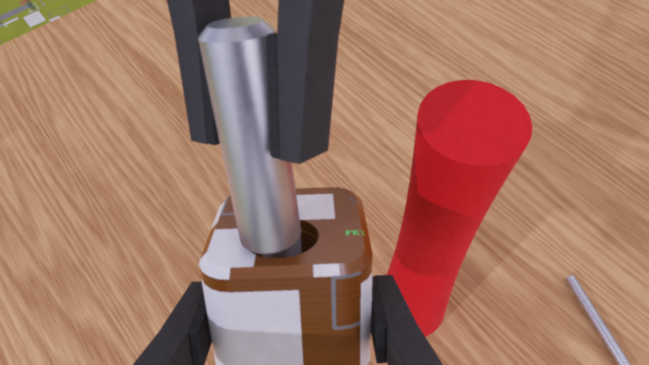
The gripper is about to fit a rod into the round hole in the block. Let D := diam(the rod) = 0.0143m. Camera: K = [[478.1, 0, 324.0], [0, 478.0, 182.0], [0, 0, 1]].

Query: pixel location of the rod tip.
(271, 241)
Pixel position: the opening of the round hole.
(281, 236)
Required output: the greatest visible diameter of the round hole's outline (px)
76 px
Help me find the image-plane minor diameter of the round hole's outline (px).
40 px
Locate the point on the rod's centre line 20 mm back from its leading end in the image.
(259, 165)
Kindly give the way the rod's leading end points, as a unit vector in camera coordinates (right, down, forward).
[0.08, 0.87, 0.49]
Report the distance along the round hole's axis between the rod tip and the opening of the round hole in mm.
1 mm
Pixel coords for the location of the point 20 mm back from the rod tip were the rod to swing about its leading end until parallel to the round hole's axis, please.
(265, 163)
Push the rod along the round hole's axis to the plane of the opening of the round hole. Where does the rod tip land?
(271, 243)
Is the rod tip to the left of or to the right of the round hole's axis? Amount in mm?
left, 2 mm
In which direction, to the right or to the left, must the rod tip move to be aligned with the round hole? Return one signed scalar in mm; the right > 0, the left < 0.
+2
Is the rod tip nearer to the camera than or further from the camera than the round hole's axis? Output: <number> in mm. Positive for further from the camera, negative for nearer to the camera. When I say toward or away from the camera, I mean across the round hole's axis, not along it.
-3
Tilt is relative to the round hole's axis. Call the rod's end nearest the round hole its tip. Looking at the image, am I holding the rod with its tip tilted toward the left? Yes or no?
No
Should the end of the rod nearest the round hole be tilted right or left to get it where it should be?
left
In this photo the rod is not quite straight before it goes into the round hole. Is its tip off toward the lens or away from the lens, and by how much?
Away from the lens, 3°
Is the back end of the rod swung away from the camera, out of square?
No
